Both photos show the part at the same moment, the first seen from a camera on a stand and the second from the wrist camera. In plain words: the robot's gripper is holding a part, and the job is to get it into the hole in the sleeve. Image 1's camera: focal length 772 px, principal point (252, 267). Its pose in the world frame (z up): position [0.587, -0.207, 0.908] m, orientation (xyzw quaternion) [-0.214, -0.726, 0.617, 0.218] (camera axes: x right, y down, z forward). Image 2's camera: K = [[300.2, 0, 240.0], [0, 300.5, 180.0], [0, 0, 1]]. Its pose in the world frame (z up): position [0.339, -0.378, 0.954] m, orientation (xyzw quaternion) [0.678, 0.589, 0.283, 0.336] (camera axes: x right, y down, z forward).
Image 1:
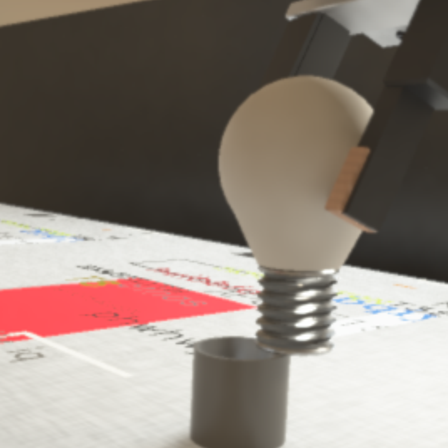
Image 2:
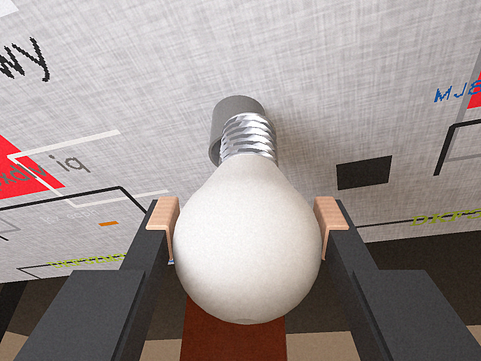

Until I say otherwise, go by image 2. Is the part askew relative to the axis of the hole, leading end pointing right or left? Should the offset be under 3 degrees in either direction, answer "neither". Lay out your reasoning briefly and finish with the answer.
Leading end at (249, 132)
50 mm back along its center line: (247, 225)
If it were straight, that would be at (249, 226)
The difference has a component of 2.5 px left
At about 2.7 px/mm, that's 2.5 / 2.7 = 0.9 mm
Its rear end leans asin(0.9 / 50) = 1° that way, so its leading end points right
Answer: neither
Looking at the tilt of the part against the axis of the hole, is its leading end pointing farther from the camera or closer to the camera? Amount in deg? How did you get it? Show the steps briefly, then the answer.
Leading end at (249, 132)
50 mm back along its center line: (247, 225)
If it were straight, that would be at (249, 226)
The difference has a component of 0.0 px farther from the camera
At about 1.34 px/mm, that's 0.0 / 1.34 = 0.0 mm
Its rear end leans asin(0.0 / 50) = 0° that way
Answer: 0 degrees
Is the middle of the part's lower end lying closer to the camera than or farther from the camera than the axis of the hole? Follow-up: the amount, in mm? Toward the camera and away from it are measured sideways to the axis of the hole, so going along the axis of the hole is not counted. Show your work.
Image 2: leading end at (249, 132), hole at (238, 154)
Image 1: leading end at (294, 347), hole at (242, 347)
Let g be the gap along the axis, d the offset away from image 2's camera, and s the offset to the right in image 2
s ≈ 5.4 mm
In image 2 it looks -10.5 mm out along the axis: 0.73 g + 0.68 d - 0.02 s = -10.5
In image 1 it looks 1.0 mm out along the axis: 0.97 g - 0.11 d - 0.22 s = 1.0
Solving: g = 0.5 mm, d = -15.8 mm
Answer: 15.8 mm closer
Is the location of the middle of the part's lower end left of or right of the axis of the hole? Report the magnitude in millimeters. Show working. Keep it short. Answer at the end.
Leading end at (249, 132), hole at (238, 154)
Gap along the axis ≈ 0.4 mm
Pushed straight in, it lands at (249, 131)
Its miss has a component of 10.9 px right
Scale that way ≈ 2.03 px/mm
Offset = 10.9 / 2.03 = 5.4 mm
Answer: 5.4 mm right
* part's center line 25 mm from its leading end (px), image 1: (298, 268)
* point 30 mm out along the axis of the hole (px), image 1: (247, 252)
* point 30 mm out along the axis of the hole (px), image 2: (236, 203)
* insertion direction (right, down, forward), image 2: [0.01, -0.79, 0.61]
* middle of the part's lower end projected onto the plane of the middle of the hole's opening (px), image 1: (294, 348)
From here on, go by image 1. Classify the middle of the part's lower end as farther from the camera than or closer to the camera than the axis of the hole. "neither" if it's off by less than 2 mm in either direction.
farther
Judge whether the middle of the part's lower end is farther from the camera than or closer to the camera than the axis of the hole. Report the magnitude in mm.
3.0 mm farther
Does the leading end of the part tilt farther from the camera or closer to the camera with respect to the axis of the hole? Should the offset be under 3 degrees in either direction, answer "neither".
neither
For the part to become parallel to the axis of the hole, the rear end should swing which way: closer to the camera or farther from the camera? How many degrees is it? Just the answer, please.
1 degree closer
